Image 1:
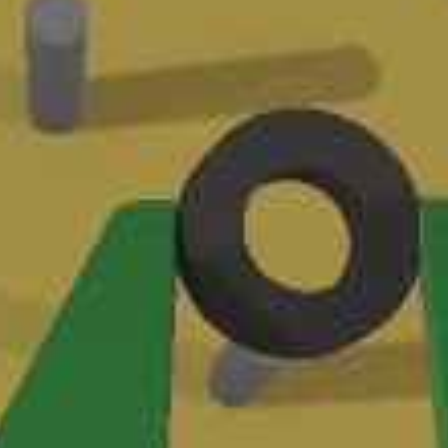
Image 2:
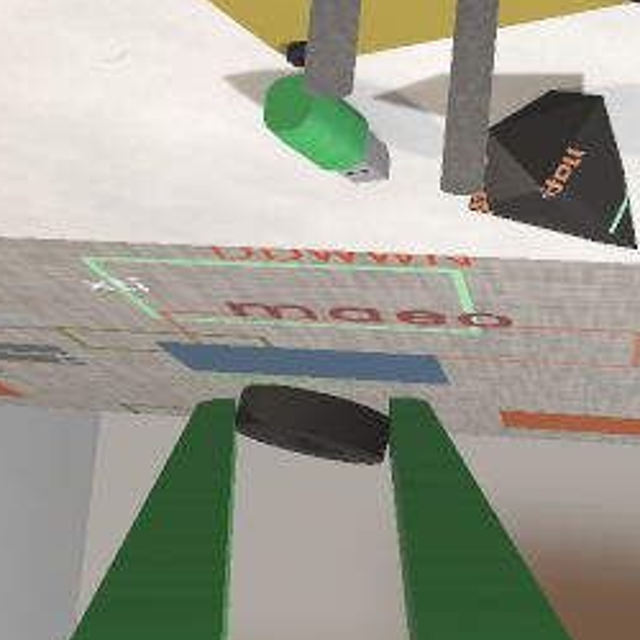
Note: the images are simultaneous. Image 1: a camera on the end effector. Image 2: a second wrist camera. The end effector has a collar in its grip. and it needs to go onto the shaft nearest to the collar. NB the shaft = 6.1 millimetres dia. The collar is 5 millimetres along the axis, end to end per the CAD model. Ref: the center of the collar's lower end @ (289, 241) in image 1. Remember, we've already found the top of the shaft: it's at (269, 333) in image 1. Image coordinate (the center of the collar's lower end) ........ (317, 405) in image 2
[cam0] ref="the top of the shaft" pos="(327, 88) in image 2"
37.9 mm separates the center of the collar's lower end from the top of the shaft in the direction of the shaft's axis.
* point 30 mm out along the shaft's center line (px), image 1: (310, 274)
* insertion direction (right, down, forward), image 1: [-0.09, 0.16, 0.98]
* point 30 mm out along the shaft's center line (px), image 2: (302, 334)
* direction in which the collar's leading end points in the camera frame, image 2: [0.23, -0.97, 0.11]
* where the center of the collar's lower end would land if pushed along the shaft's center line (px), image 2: (348, 93)
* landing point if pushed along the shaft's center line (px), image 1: (241, 321)
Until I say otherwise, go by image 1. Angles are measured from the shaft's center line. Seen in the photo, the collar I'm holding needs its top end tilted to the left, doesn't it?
Yes
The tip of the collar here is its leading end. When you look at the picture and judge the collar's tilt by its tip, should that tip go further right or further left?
The tip should go further right.
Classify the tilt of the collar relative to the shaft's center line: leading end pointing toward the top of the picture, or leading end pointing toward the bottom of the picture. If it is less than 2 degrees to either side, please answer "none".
none
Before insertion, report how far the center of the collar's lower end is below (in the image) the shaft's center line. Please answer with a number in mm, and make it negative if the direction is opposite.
-1.1
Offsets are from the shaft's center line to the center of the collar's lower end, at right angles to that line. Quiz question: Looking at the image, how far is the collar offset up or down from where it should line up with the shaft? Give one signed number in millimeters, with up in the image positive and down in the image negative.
+1.1 mm
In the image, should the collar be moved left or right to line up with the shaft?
Right
